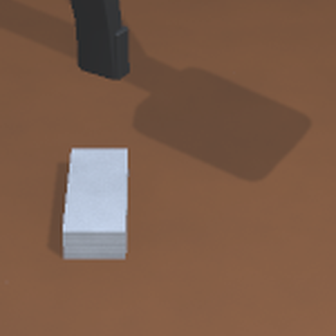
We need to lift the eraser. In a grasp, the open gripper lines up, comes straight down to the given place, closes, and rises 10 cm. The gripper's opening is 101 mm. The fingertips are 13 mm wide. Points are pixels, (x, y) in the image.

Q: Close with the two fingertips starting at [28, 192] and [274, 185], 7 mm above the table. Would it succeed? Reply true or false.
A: true
